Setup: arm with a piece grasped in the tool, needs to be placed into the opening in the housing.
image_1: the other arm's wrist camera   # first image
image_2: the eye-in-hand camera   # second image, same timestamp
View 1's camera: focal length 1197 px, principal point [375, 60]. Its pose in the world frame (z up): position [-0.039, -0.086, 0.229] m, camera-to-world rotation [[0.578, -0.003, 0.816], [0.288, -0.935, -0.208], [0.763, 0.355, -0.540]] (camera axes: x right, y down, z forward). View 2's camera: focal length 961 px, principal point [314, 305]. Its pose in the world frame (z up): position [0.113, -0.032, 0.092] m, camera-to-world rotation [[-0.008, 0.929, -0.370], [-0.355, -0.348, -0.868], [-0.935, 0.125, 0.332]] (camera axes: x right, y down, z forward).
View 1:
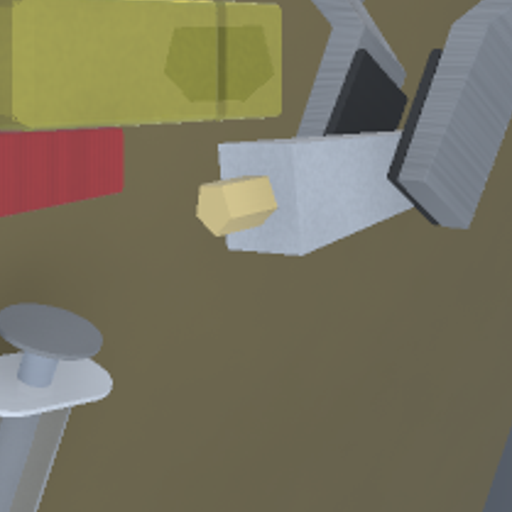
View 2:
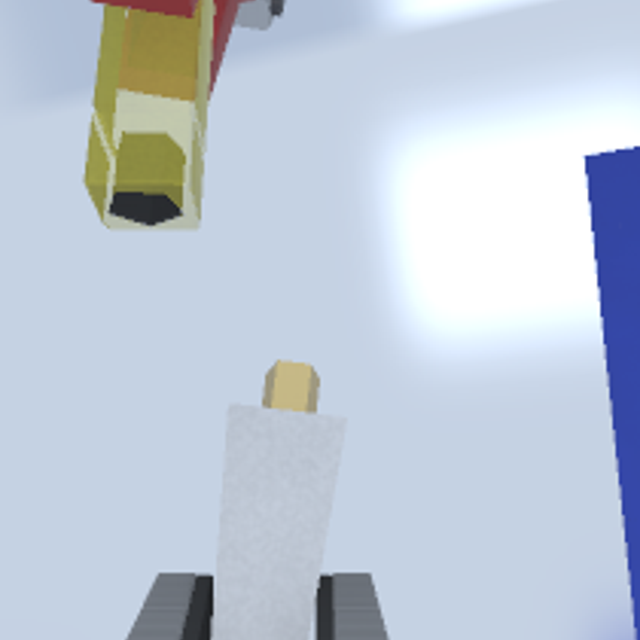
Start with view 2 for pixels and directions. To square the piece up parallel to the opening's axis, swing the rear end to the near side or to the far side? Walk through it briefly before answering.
If it were straight, the piece would be seen about 72° from end-on
It's seen about 68° from end-on
Its rear end leans 72 - 68 = 4° to the near side, so its tip points to the far side
=> Far side

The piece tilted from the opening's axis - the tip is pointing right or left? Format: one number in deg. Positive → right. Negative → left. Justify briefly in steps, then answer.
Tip at [293, 370]
30 mm back along its center line: [263, 609]
If it were straight, that would be at [287, 612]
The difference has a component of 25.1 px left
At about 8.52 px/mm, that's 25.1 / 8.52 = 2.9 mm
Its rear end leans asin(2.9 / 30) = 6° that way, so its tip points right
=> 6

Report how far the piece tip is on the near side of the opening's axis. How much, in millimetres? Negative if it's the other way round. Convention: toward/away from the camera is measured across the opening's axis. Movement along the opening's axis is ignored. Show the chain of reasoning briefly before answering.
View 2: tip at [293, 370], opening at [144, 208]
View 1: tip at [212, 208], opening at [243, 60]
Let g be the gap along the axis, d the offset away from view 2's camera, and s the offset to the right in view 2
s ≈ 19.3 mm
In view 2 it looks 18.8 mm out along the axis: 0.89 g + 0.45 d - 0.04 s = 18.8
In view 1 it looks 19.1 mm across the axis (down is positive): 0.99 d + 0.11 s = 19.1
Solving: g = 13.3 mm, d = 17.1 mm
=> -17.1
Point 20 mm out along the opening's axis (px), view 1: [351, 60]
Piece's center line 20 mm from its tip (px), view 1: [319, 184]
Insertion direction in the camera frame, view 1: [-0.59, 0.00, -0.81]
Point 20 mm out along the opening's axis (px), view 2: [129, 372]
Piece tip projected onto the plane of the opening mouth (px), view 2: [296, 275]
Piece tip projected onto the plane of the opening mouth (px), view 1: [134, 219]

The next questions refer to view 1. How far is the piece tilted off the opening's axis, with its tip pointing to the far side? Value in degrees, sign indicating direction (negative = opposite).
6
